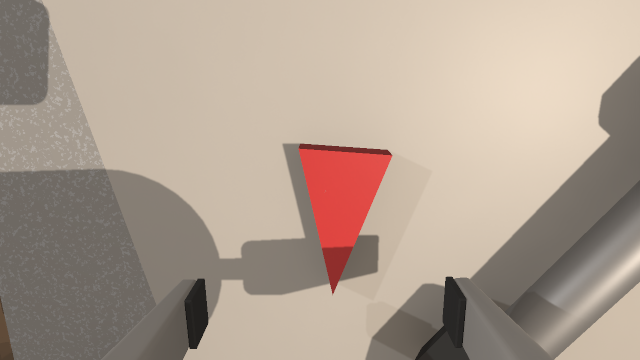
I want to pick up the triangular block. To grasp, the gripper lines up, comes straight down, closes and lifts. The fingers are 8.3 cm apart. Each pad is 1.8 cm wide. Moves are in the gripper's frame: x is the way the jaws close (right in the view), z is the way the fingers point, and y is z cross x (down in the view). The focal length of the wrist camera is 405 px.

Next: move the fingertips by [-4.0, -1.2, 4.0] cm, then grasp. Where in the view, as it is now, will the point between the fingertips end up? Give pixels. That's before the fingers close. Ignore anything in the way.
[234, 227]

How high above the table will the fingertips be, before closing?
0.3 cm

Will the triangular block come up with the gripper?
No.
